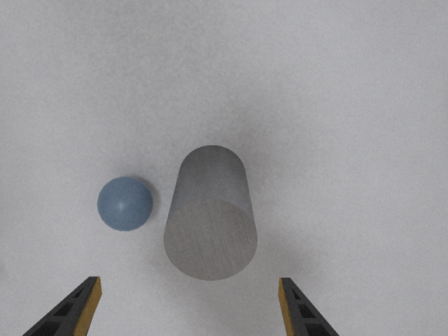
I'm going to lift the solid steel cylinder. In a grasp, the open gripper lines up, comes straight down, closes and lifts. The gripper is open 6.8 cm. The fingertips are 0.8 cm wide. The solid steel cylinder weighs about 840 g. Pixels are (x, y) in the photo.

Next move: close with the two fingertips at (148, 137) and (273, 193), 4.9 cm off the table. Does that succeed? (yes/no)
no
